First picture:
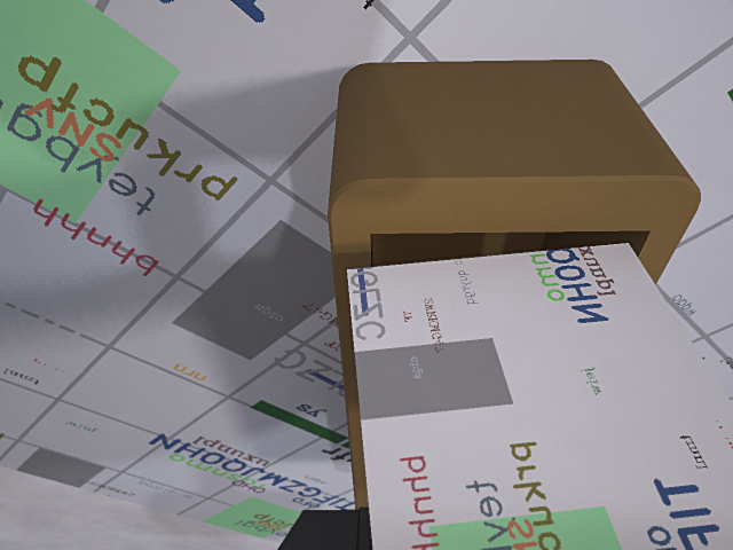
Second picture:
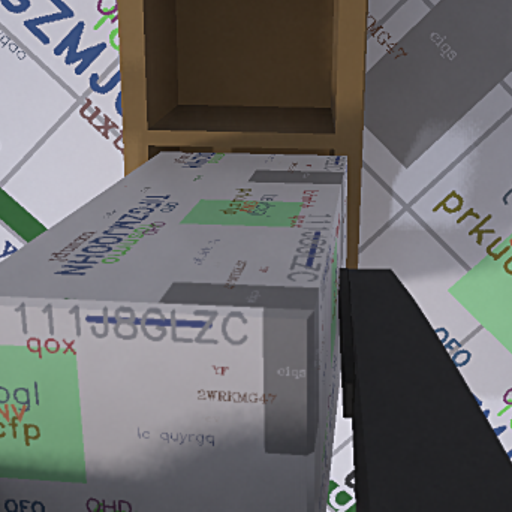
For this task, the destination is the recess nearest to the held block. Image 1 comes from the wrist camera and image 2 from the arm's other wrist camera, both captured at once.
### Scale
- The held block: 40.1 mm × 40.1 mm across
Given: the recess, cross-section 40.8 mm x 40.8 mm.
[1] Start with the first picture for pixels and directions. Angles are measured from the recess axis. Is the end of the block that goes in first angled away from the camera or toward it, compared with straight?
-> toward

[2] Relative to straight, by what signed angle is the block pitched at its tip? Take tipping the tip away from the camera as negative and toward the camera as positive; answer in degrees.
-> +1.8°

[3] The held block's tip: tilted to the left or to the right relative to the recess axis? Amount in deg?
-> 5.3° left

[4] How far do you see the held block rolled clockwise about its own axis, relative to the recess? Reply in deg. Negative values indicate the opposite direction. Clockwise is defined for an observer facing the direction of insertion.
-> -1.2
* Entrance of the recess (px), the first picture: (489, 320)
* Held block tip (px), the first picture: (472, 337)
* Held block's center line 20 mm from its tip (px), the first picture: (505, 449)
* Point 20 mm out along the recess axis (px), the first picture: (510, 426)
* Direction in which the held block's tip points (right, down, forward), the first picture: [-0.10, -0.72, 0.69]
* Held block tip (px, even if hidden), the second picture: (255, 242)
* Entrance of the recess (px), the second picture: (241, 235)
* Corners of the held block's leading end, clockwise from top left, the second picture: (165, 154), (344, 158), (342, 326), (173, 319)
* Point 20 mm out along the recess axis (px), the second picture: (231, 270)
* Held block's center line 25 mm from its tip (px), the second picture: (231, 288)
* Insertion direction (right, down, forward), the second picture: [0.00, -0.23, 0.97]
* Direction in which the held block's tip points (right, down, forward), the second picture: [0.10, -0.22, 0.97]
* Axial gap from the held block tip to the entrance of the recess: 3.7 mm
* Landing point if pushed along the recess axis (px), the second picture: (256, 236)
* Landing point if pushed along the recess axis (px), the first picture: (469, 320)
